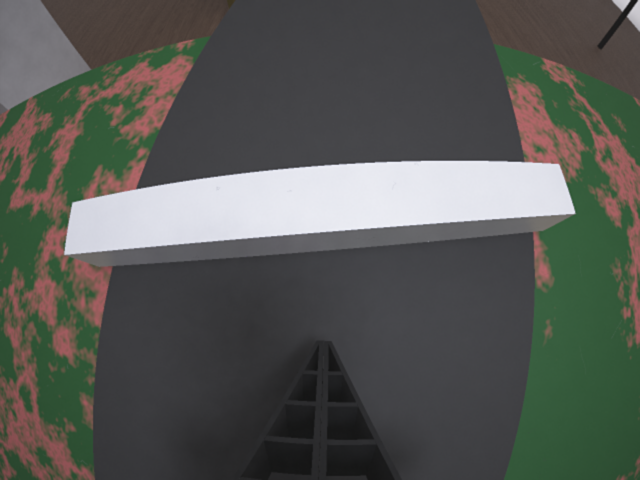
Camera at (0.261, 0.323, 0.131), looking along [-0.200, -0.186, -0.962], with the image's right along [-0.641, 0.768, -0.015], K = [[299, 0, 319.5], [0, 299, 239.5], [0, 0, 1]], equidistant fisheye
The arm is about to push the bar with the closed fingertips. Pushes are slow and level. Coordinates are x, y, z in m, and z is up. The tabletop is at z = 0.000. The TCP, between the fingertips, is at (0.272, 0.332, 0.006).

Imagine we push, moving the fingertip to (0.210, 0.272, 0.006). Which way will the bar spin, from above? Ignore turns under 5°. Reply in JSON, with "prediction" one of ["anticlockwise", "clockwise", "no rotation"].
{"prediction": "clockwise"}

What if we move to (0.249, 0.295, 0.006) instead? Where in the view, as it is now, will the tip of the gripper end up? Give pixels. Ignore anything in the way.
(289, 259)

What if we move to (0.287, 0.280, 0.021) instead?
(196, 299)
